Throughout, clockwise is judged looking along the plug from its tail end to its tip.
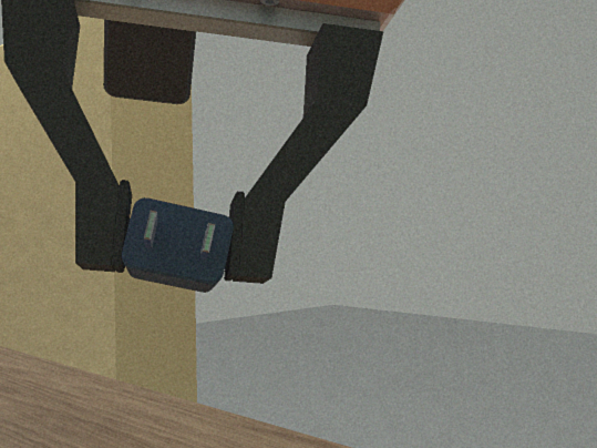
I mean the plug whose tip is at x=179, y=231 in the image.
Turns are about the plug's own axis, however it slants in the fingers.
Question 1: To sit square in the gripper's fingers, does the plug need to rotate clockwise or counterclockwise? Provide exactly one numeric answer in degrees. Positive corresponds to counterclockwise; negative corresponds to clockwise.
-7.4
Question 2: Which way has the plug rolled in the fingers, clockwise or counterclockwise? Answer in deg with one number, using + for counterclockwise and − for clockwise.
7.4
